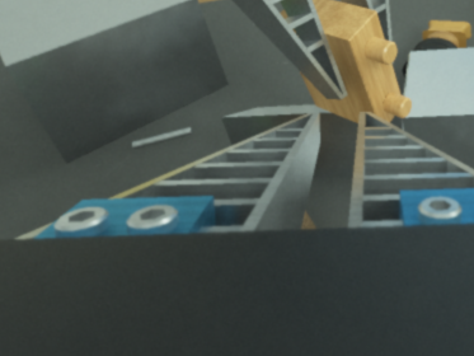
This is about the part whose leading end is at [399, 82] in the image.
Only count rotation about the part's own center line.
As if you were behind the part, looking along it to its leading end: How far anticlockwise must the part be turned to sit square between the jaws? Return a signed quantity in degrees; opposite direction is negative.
+12
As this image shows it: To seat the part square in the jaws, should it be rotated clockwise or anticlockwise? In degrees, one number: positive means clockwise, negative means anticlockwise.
+12
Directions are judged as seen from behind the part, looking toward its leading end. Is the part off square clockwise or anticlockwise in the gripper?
clockwise
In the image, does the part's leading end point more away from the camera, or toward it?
toward
